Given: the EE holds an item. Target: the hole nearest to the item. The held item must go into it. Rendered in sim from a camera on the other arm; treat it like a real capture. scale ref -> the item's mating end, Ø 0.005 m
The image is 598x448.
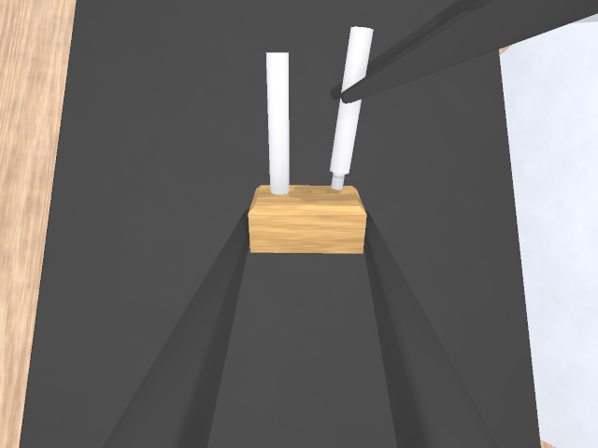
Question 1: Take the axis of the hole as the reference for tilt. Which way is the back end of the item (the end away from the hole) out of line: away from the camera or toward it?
Away from the camera
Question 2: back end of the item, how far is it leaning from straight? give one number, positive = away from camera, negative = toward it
+3.9°
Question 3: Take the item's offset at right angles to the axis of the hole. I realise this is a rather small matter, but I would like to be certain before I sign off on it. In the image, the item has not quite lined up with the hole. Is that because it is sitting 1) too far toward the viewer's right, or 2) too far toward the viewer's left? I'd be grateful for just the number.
1
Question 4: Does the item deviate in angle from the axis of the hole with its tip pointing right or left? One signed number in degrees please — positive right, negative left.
-5.7
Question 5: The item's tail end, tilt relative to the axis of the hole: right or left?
Right
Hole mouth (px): [331, 191]
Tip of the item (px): [336, 188]
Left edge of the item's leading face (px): [330, 187]
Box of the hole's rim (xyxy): [325, 189, 338, 193]
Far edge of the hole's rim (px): [332, 189]
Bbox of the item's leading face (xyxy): [330, 186, 342, 190]
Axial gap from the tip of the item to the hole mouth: 1 mm
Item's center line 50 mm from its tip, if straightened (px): [343, 62]
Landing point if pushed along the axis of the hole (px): [336, 190]
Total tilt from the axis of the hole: 6.9°
